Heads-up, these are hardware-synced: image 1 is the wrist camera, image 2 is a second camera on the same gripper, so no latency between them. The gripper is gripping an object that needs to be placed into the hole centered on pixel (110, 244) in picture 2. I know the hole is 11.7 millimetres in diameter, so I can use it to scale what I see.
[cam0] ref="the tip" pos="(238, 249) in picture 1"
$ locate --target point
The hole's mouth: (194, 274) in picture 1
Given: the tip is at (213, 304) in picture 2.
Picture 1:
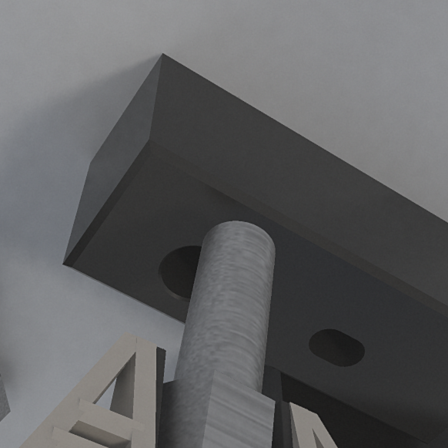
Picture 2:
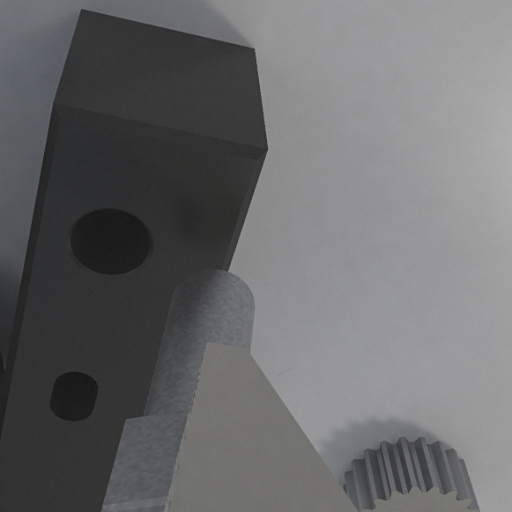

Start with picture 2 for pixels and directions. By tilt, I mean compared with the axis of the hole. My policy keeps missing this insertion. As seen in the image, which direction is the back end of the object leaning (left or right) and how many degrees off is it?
Left, 7 degrees

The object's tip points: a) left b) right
b

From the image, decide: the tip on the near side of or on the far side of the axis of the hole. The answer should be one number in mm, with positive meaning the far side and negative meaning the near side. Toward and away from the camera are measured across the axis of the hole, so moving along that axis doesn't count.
+2

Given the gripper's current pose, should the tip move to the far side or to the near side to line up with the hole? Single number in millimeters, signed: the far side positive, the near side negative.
-2

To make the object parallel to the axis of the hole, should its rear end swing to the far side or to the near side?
Far side
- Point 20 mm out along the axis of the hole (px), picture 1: (190, 356)
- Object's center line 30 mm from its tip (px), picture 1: (214, 406)
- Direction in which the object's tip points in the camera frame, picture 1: [0.13, -0.57, 0.81]
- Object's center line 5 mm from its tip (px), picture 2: (209, 324)
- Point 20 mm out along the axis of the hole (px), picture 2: (97, 334)
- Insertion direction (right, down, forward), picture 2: [0.00, -0.53, 0.85]
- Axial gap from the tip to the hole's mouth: 11 mm
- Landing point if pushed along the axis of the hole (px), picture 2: (212, 259)
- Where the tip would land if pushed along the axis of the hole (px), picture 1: (237, 211)
